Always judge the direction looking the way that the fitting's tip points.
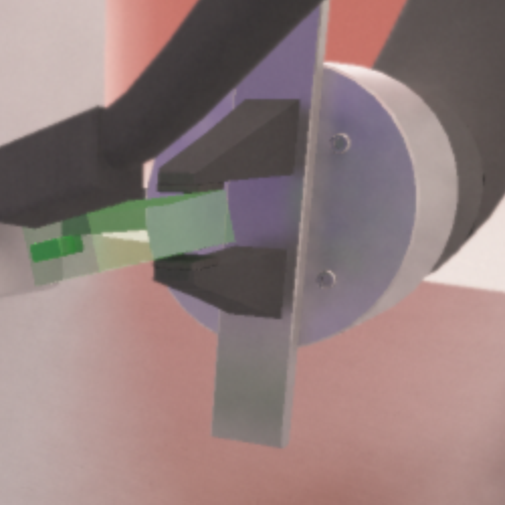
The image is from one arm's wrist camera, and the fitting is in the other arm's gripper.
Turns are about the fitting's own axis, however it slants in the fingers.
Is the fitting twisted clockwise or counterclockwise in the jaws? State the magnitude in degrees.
Clockwise, 16°
